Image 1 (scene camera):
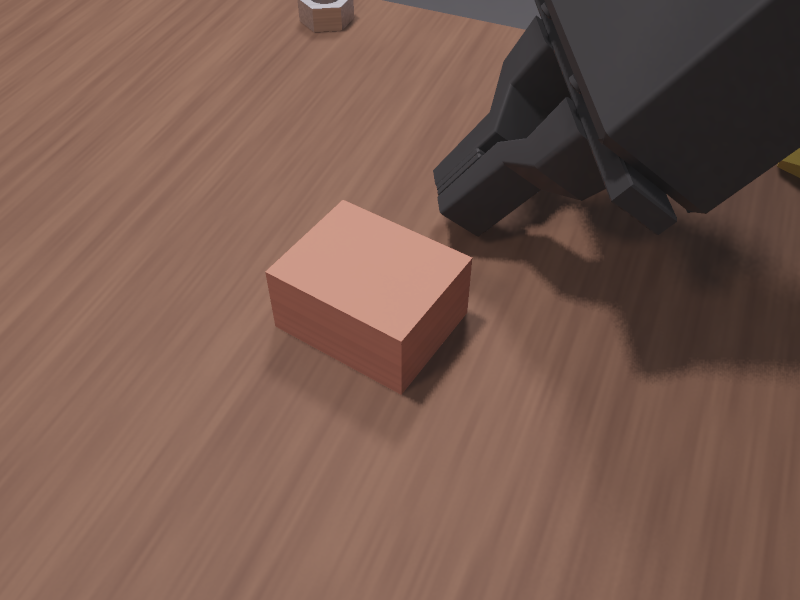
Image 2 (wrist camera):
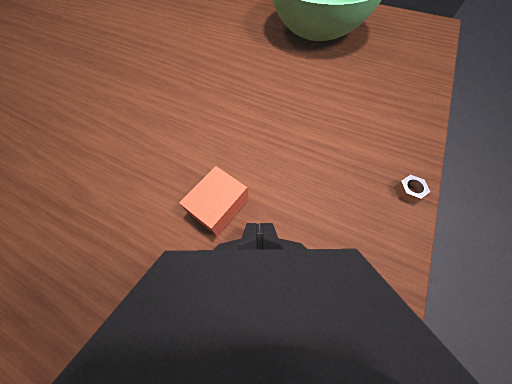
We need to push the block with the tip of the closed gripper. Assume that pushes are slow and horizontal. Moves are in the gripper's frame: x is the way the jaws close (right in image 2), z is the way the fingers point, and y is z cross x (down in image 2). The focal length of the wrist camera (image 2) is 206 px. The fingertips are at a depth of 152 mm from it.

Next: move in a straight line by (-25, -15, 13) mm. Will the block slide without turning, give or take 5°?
Yes
